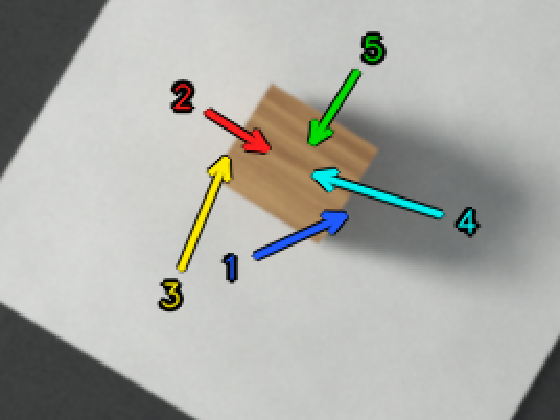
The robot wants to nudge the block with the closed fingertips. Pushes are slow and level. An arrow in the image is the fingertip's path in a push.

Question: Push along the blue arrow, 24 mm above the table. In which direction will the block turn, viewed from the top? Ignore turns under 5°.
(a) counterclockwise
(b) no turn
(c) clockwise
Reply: a
